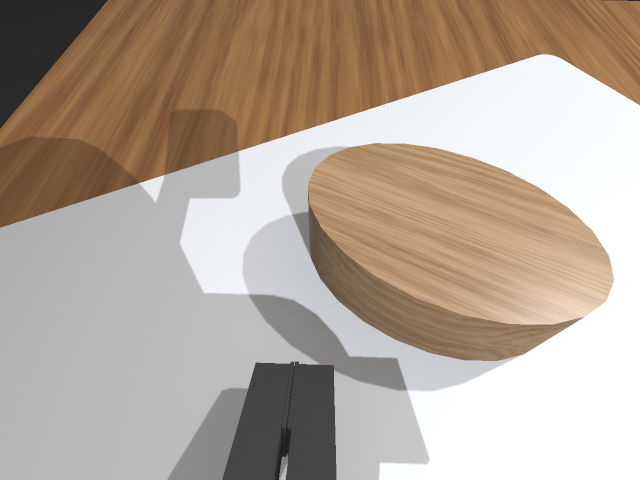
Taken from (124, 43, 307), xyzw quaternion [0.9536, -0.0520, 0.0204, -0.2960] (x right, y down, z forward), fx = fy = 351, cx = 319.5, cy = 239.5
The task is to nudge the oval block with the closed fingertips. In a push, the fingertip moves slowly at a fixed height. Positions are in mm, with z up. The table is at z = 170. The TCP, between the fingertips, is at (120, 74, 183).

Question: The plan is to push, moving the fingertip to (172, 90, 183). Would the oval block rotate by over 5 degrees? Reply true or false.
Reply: true
